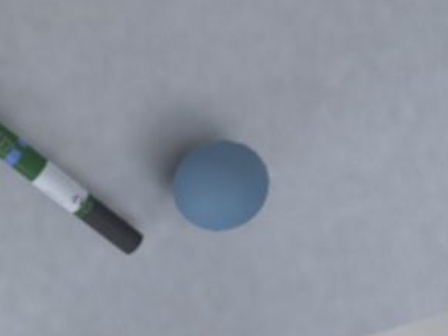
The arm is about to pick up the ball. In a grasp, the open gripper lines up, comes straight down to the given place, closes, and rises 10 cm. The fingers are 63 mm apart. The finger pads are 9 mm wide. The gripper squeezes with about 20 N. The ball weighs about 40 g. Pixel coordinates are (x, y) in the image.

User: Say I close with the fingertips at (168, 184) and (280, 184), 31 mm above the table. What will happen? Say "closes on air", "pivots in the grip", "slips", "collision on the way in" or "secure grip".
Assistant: secure grip
